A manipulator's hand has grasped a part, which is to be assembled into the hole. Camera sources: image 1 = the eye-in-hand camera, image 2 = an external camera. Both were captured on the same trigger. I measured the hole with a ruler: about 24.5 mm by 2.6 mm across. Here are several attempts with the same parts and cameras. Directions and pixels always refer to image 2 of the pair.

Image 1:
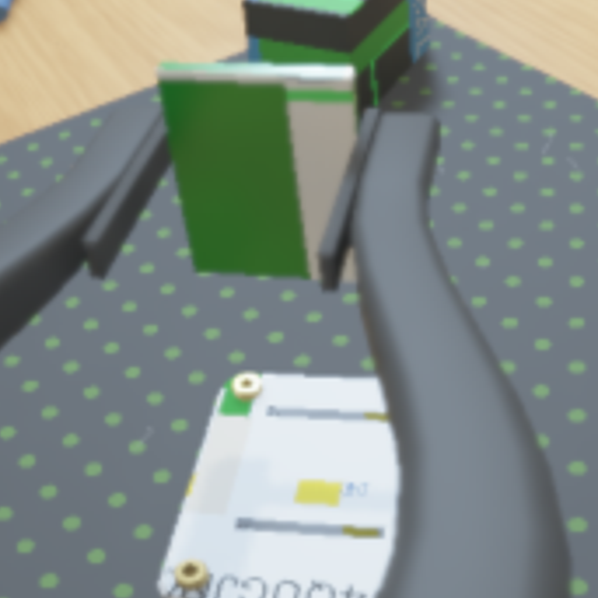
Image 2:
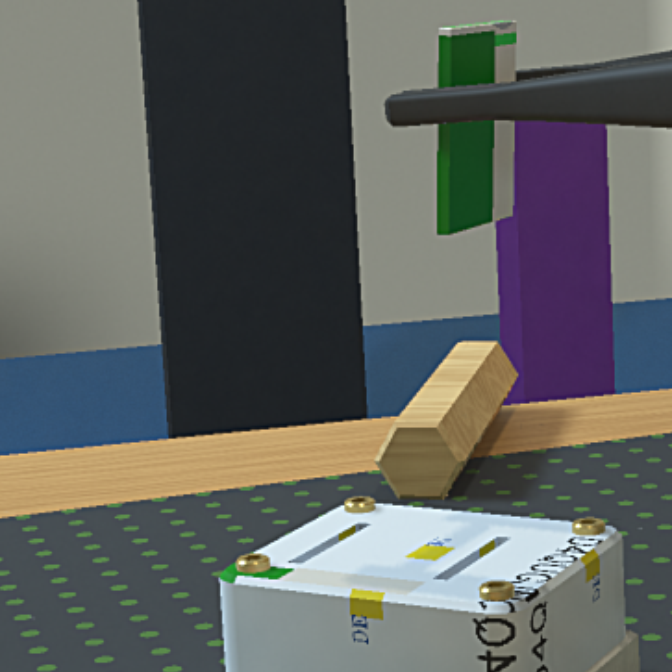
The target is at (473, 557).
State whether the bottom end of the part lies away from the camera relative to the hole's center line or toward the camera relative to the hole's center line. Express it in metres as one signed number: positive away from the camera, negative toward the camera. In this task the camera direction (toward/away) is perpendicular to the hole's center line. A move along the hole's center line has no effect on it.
0.003
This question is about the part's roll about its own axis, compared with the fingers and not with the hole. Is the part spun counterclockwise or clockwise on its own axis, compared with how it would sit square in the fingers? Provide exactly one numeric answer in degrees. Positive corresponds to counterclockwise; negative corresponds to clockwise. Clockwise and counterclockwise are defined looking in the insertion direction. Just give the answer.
0
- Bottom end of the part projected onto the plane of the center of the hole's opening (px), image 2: (490, 551)
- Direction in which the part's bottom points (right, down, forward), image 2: [0.00, 0.98, 0.19]

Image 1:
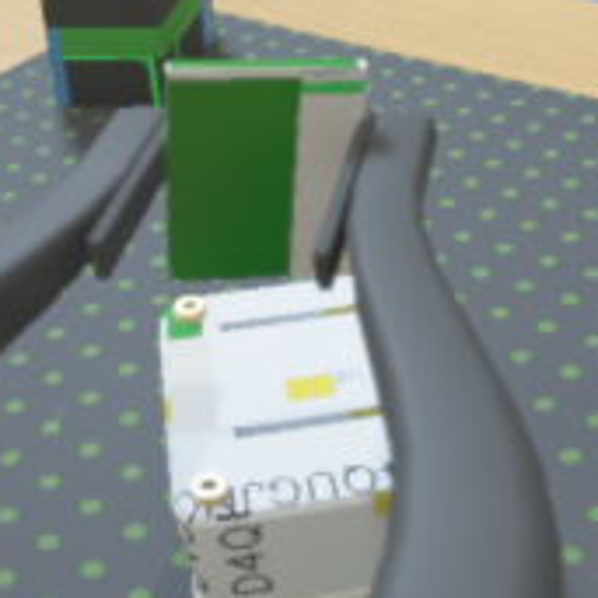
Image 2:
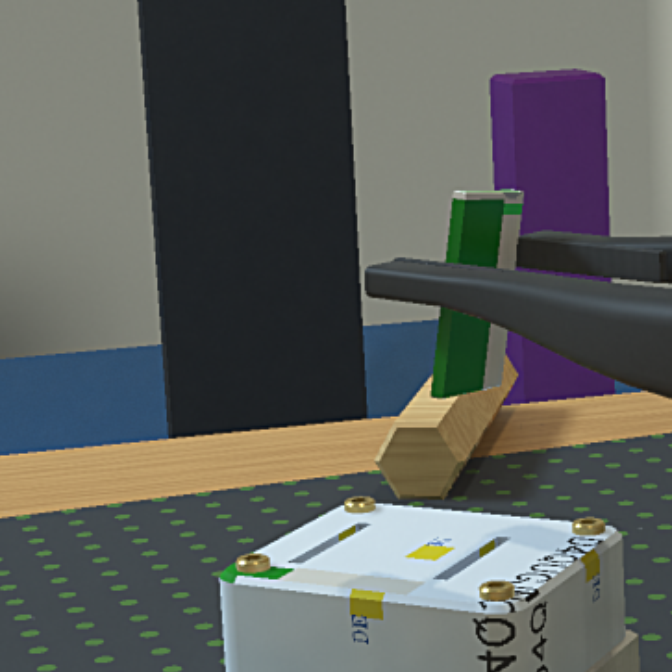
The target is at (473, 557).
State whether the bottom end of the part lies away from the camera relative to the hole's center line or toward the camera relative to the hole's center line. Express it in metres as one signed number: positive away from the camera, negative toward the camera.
-0.005
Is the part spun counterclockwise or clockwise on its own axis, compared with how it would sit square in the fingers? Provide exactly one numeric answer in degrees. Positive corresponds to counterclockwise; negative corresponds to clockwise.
21
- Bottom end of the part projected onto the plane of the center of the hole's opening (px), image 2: (474, 567)
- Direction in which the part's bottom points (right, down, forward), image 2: [-0.11, 0.99, 0.11]

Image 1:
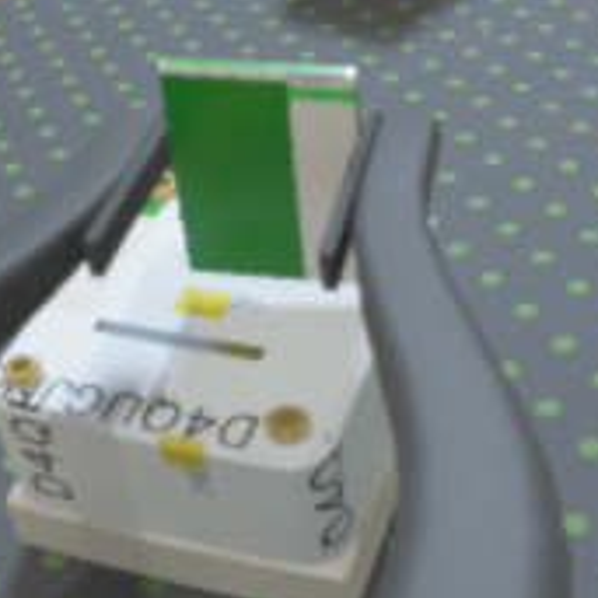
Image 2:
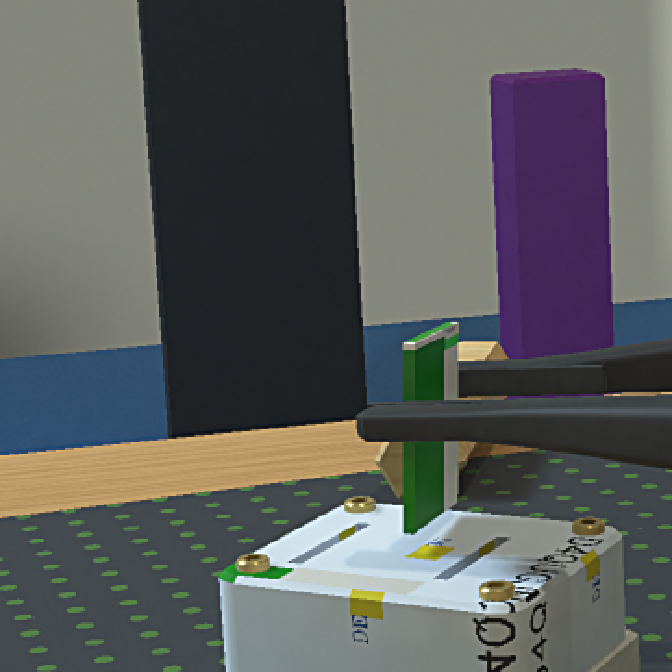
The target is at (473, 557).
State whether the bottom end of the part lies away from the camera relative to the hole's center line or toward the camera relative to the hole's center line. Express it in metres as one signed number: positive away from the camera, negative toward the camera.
0.014
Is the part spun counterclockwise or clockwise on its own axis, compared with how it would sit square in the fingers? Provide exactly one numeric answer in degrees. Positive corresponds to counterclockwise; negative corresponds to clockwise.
0
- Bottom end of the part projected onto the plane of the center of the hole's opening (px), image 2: (431, 534)
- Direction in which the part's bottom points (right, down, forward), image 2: [0.00, 0.99, 0.14]

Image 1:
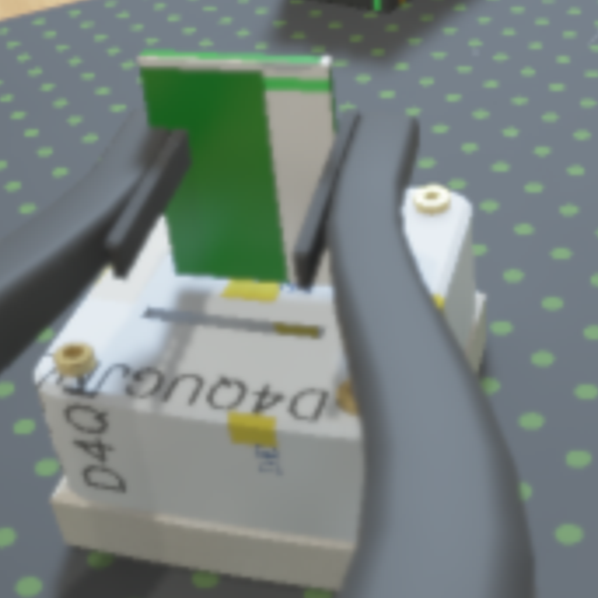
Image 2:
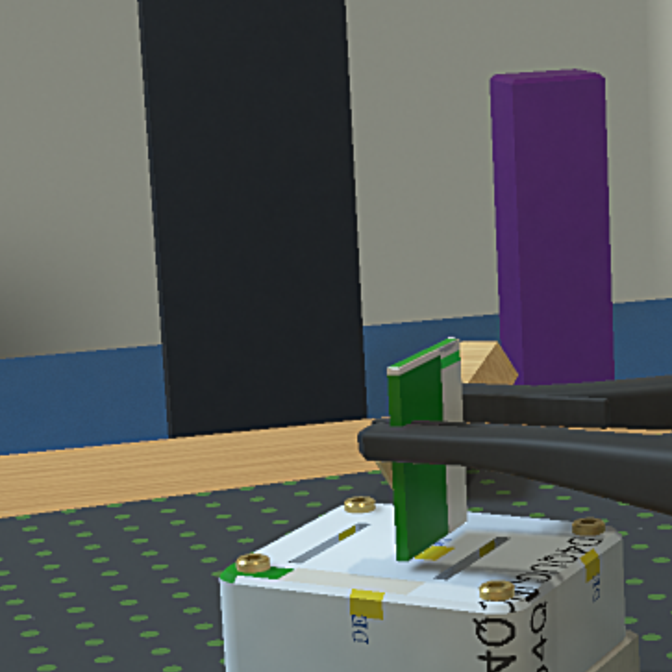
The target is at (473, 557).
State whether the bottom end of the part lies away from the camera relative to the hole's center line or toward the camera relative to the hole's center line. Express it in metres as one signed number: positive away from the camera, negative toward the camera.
0.005
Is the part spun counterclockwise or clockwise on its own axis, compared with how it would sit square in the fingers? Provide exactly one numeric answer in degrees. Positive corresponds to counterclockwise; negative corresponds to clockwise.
-3
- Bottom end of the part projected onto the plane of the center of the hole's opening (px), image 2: (433, 550)
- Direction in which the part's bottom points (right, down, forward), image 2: [0.05, 0.98, 0.18]
